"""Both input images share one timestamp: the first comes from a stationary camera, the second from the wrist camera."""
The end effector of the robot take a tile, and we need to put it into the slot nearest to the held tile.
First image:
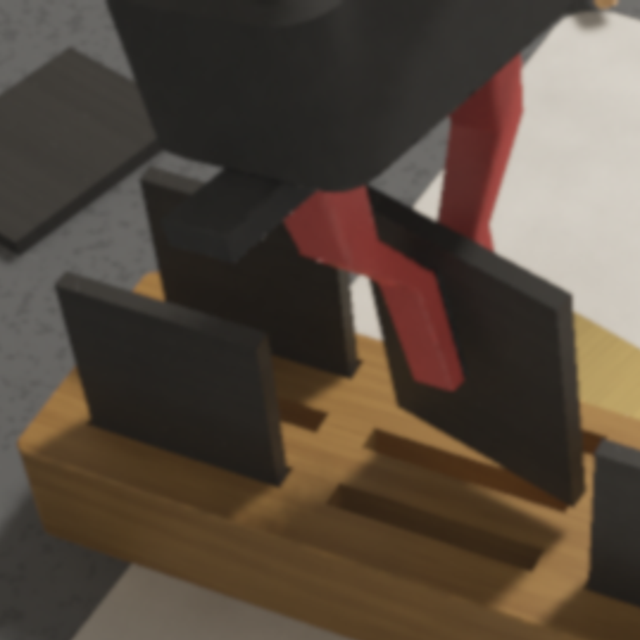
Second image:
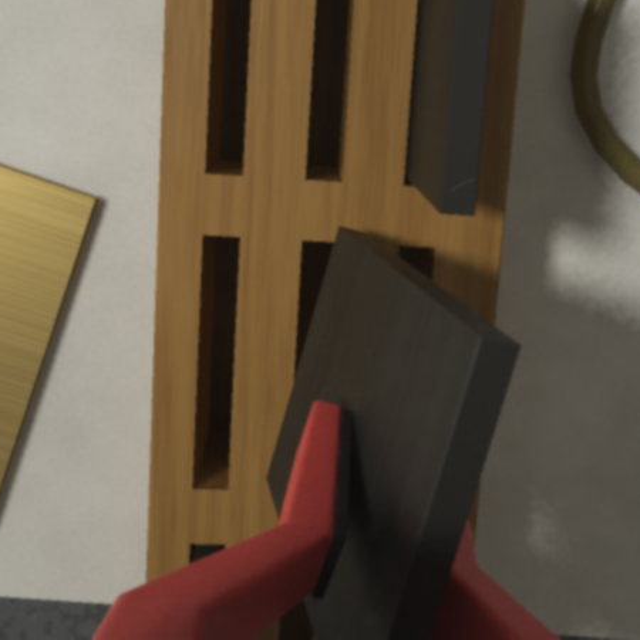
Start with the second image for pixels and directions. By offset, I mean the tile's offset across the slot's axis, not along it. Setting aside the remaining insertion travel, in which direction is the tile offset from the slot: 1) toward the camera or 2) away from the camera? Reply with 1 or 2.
1

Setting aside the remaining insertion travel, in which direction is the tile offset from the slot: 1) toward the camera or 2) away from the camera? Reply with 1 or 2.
1

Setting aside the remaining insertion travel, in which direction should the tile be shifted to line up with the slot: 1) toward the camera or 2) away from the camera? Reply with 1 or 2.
2

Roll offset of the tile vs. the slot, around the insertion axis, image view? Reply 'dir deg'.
cw 12.7

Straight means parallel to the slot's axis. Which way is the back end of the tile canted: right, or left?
It's canted right.

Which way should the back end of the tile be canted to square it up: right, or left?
It should be canted left.

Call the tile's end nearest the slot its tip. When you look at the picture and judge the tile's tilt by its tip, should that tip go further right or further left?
The tip should go further right.
